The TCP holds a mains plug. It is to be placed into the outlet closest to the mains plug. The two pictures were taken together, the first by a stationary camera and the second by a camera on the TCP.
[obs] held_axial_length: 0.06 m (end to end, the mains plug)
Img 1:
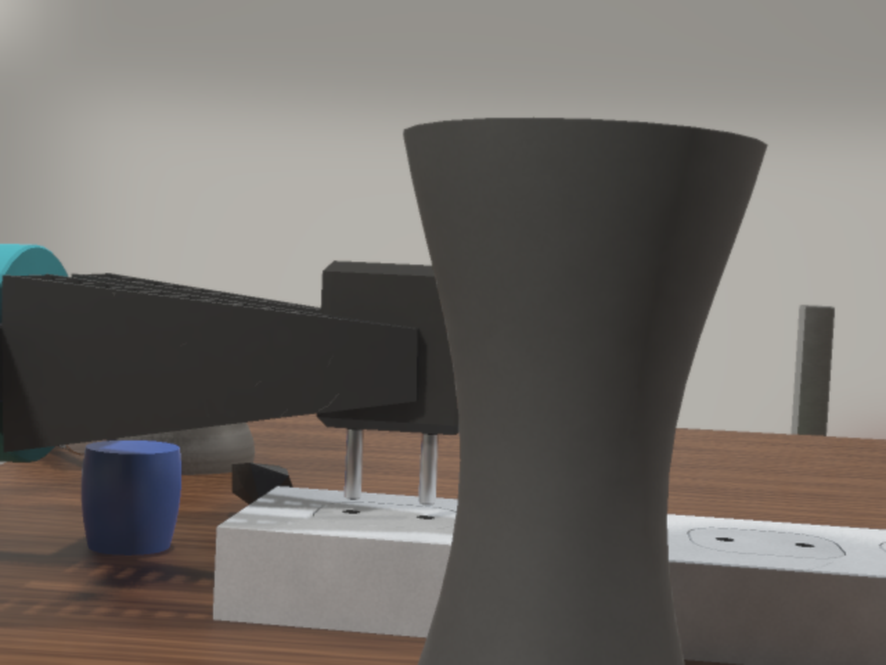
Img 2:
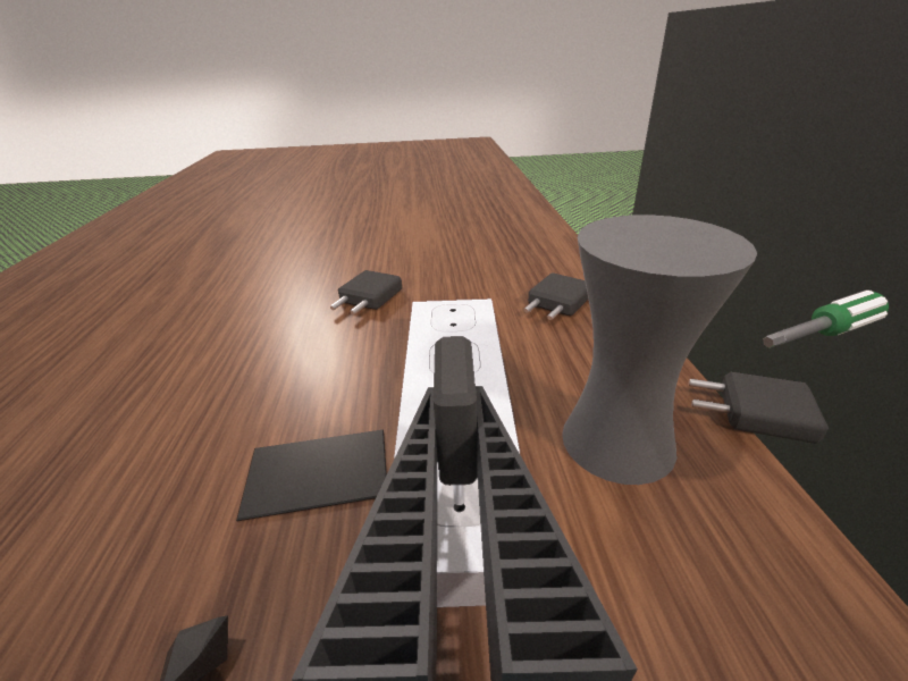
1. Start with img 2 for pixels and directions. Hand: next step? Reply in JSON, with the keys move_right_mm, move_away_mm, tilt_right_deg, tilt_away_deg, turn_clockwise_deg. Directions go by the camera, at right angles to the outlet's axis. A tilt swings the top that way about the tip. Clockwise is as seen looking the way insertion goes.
{"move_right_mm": 0.0, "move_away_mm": -0.2, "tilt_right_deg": 0, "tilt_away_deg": 0, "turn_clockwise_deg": 0}
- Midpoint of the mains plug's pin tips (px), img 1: [389, 501]
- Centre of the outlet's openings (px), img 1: [388, 514]
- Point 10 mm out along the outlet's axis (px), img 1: [390, 475]
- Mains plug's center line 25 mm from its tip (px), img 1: [394, 402]
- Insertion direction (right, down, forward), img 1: [-0.05, 1.00, 0.05]
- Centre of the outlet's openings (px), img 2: [458, 487]
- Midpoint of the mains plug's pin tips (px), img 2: [458, 481]
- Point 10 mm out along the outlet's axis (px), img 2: [458, 470]
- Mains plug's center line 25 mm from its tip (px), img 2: [456, 437]
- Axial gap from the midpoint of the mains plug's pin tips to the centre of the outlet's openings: 3.4 mm
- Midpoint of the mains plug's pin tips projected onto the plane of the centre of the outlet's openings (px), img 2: [458, 487]
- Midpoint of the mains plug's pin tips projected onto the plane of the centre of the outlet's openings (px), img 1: [388, 514]
